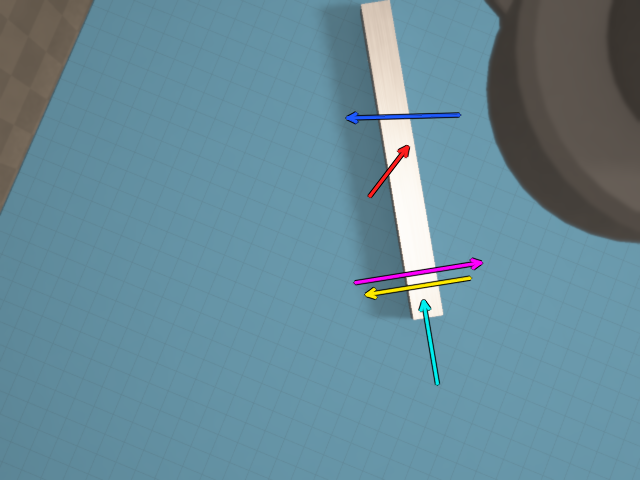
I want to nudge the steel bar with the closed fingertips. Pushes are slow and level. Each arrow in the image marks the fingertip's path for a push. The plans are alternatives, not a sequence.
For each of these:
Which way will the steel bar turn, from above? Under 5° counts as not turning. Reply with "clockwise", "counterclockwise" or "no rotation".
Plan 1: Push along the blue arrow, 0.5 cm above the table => counterclockwise
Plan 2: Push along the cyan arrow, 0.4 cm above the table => no rotation
